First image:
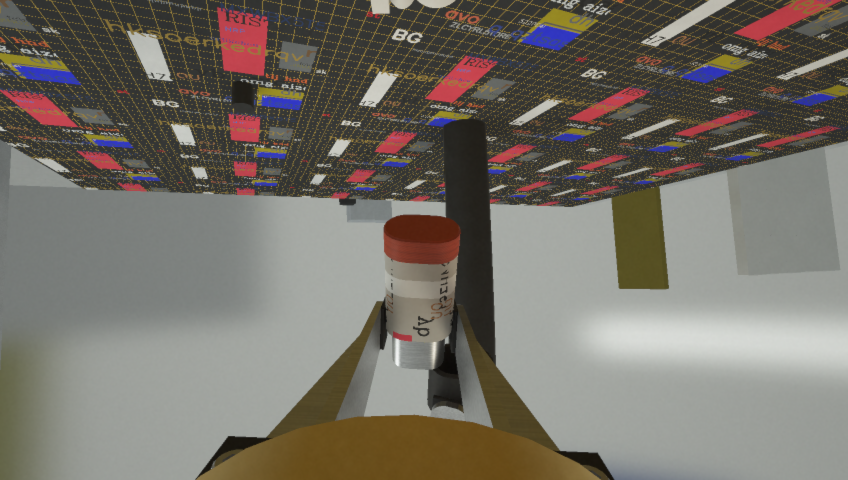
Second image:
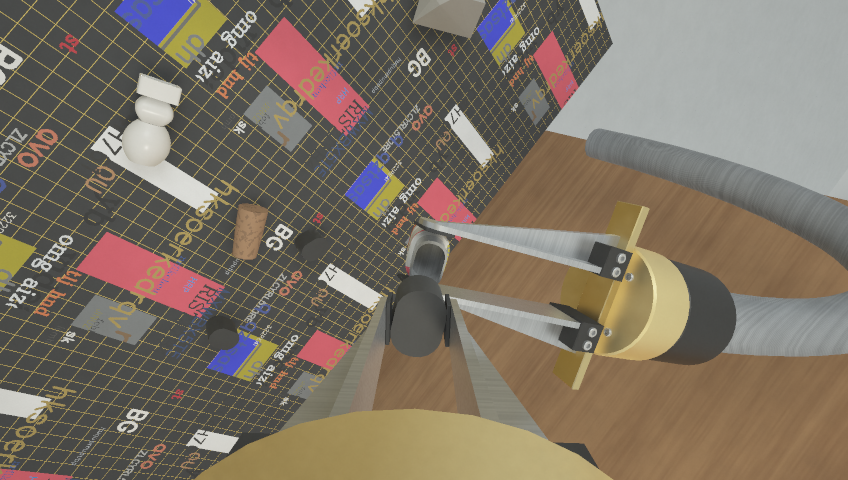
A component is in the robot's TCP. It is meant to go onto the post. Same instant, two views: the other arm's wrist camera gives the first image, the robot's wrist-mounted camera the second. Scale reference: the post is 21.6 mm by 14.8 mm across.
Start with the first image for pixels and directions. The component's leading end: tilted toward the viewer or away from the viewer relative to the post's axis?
Away
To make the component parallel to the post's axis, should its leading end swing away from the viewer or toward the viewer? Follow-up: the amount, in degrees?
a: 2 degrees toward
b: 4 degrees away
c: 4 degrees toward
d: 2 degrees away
a
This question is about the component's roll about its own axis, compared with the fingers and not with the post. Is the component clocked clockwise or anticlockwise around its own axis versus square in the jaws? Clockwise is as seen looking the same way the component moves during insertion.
Clockwise
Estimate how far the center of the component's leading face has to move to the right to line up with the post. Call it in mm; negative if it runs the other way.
-18.3
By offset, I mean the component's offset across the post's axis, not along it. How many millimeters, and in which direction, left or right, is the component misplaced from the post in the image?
18.3 mm, right
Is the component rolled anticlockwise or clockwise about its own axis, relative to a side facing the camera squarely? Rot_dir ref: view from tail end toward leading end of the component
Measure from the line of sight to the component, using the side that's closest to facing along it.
Clockwise
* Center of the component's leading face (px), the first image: [461, 360]
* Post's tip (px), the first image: [418, 355]
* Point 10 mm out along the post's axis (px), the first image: [417, 372]
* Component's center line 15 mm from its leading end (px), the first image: [459, 386]
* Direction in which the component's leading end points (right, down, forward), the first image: [0.03, -0.88, -0.47]
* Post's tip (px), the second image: [428, 264]
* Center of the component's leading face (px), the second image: [417, 304]
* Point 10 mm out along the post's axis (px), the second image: [428, 270]
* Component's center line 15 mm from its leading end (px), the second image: [417, 316]
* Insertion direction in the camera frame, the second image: [-0.01, -0.16, 0.99]
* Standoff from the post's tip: 1.4 mm
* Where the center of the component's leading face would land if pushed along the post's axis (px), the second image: [417, 303]
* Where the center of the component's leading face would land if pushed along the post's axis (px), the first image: [461, 358]
